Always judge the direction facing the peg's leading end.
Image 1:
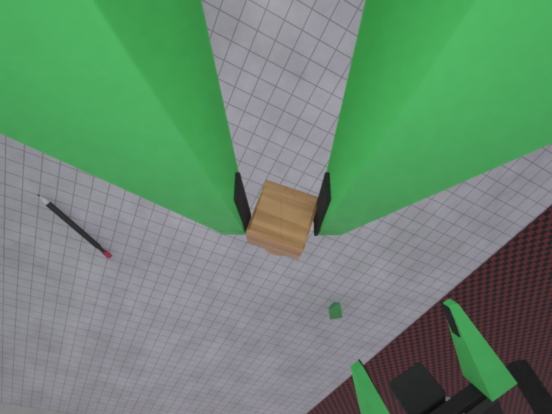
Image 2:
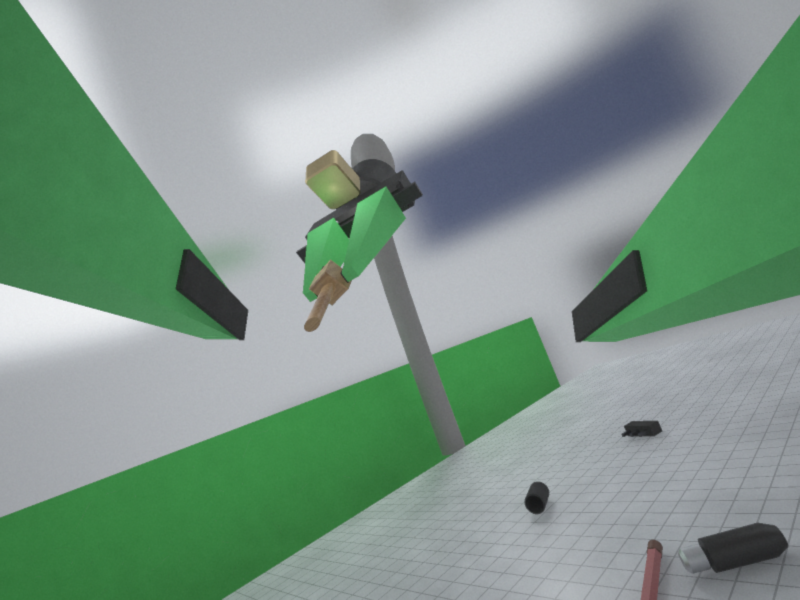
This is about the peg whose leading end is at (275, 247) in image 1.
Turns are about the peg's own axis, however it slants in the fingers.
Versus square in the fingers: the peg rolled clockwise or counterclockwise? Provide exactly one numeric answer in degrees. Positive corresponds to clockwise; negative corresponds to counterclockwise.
-18
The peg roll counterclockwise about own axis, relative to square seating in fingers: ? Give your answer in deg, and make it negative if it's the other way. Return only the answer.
18
